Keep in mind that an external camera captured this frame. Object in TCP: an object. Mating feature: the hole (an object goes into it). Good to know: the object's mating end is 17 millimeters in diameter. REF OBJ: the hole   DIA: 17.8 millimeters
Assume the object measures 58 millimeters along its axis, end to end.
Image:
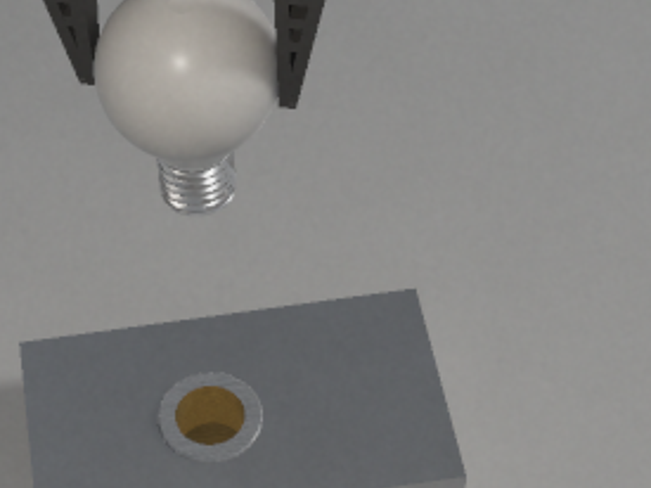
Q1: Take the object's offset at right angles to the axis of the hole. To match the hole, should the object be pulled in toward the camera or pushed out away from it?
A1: Pushed out
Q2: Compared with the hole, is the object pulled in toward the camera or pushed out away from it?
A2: Pulled in
